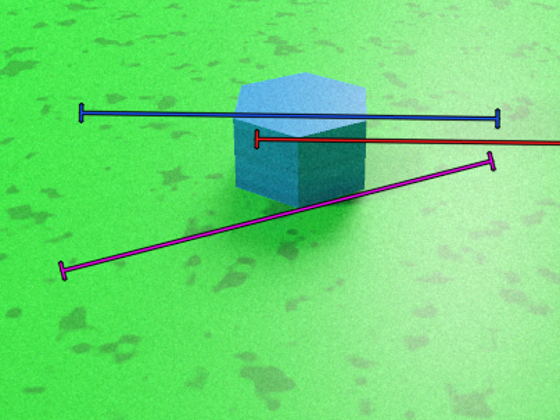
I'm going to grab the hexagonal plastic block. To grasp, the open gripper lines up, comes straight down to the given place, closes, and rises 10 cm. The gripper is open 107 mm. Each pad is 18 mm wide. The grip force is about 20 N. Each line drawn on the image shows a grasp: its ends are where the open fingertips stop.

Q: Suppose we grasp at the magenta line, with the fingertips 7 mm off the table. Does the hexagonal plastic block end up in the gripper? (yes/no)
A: no
